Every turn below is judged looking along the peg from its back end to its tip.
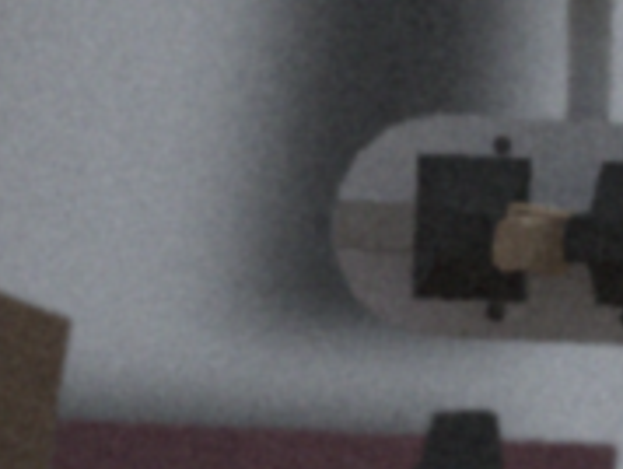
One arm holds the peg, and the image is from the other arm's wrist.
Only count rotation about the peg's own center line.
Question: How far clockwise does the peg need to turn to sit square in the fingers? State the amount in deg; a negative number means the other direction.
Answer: 7
